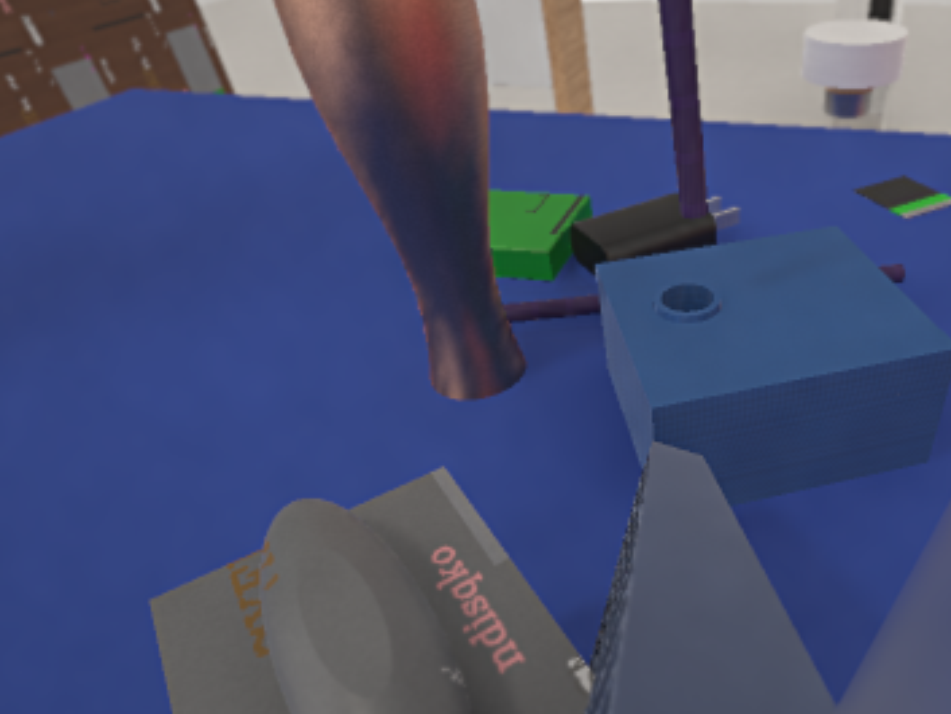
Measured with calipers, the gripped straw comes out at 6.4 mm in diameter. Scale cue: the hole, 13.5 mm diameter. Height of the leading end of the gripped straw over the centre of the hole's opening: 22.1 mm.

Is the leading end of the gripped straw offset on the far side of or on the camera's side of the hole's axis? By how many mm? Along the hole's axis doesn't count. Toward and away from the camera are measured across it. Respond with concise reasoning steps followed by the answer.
Tip at (694, 212), hole at (687, 297)
Gap along the axis ≈ 22.1 mm
Pushed straight in, it lands at (696, 297)
Its miss has a component of 0.1 px away from the camera
Scale that way ≈ 2.06 px/mm
Offset = 0.1 / 2.06 = 0.0 mm
Final answer: 0.0 mm

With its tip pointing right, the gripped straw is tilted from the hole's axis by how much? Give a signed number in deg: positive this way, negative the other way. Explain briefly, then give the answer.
Tip at (694, 212)
30 mm back along its center line: (681, 71)
If it were straight, that would be at (691, 68)
The difference has a component of 10.4 px left
At about 5.0 px/mm, that's 10.4 / 5.0 = 2.1 mm
Its upper end leans asin(2.1 / 30) = 4° that way, so its tip points right
Final answer: 4

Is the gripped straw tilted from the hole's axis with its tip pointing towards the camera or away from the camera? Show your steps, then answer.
If it were straight, the gripped straw would be seen about 66° from end-on
It's seen about 63° from end-on
Its upper end leans 66 - 63 = 3° towards the camera, so its tip points away from the camera
Final answer: Away

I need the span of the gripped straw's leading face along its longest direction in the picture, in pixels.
28

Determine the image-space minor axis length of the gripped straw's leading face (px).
13

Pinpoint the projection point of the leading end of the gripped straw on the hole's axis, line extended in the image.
(685, 212)
